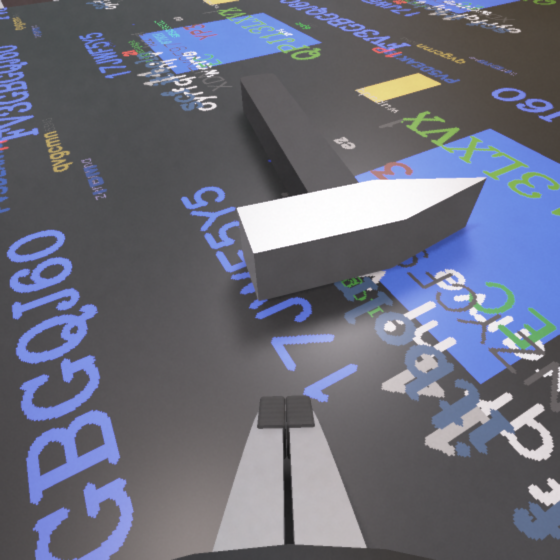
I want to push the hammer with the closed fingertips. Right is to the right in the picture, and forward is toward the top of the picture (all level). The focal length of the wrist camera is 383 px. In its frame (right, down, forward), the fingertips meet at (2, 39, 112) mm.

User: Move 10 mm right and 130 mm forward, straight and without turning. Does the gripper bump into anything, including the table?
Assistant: Yes

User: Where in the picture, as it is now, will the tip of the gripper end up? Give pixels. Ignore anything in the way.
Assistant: (301, 167)

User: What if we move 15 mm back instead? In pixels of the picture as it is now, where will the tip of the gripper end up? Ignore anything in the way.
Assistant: (286, 468)

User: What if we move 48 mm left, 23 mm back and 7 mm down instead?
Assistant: (108, 508)
